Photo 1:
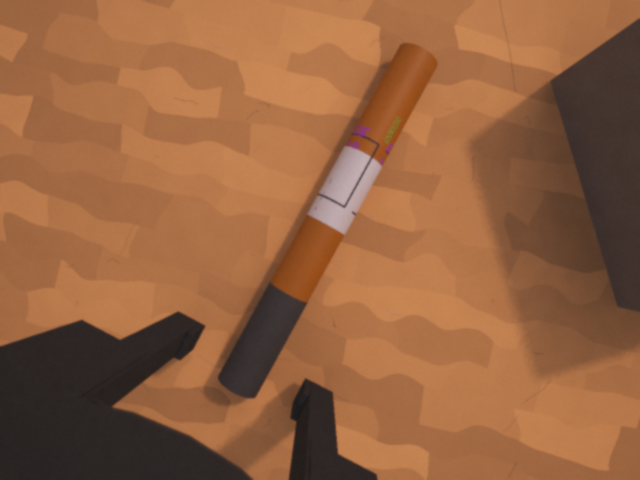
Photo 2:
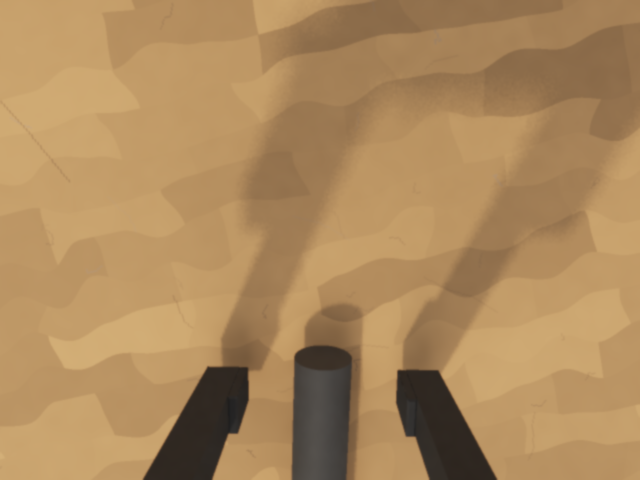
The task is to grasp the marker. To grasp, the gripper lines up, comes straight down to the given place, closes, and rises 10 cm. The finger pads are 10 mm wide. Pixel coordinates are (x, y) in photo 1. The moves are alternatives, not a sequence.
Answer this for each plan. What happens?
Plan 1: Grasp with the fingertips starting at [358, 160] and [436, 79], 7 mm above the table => A finger hits the marker on the way in.
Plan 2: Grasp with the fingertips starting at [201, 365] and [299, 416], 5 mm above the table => It's held firmly, and lifts cleanly.
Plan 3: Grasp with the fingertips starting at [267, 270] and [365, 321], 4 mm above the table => It's held firmly, and lifts cleanly.
